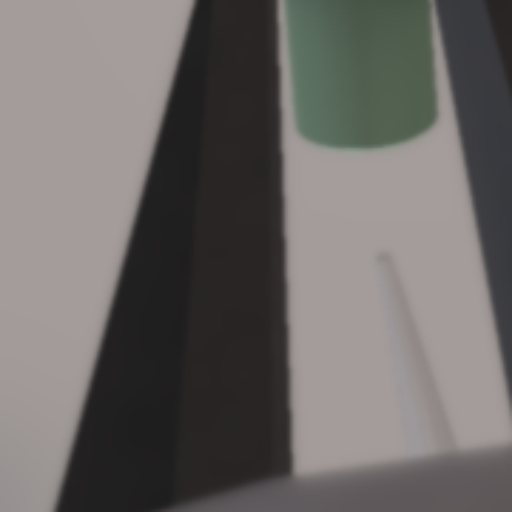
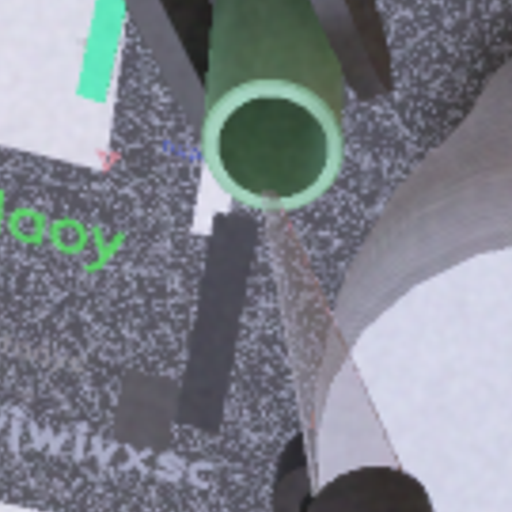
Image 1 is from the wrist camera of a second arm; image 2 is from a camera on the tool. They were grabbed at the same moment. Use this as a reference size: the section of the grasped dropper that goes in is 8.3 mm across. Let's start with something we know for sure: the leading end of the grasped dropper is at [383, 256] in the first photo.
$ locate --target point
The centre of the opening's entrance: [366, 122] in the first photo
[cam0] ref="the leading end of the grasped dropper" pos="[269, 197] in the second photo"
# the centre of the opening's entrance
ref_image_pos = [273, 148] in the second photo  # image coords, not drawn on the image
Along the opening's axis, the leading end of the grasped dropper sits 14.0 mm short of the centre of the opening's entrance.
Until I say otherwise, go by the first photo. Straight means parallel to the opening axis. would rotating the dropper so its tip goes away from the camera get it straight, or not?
yes
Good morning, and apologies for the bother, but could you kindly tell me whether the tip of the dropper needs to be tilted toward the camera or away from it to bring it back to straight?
Away
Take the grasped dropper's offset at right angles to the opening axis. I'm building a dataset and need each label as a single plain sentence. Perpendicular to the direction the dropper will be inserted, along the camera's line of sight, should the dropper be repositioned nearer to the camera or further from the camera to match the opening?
It should be repositioned further from the camera.
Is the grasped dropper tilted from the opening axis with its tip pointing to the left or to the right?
left
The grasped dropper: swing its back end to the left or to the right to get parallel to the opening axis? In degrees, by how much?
left, 8°
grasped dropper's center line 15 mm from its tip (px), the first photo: [412, 373]
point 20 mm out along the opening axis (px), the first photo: [381, 303]
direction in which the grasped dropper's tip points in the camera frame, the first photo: [-0.20, -0.89, -0.40]
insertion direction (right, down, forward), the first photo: [-0.07, -0.96, -0.27]
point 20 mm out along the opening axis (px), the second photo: [269, 244]
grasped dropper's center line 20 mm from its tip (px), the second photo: [306, 316]
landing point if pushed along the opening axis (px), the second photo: [272, 132]
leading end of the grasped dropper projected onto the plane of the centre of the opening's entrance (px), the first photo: [373, 128]
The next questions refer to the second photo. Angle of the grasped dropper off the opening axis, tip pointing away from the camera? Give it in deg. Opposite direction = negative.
-4
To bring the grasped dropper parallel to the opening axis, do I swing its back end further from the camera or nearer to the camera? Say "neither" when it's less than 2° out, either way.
nearer
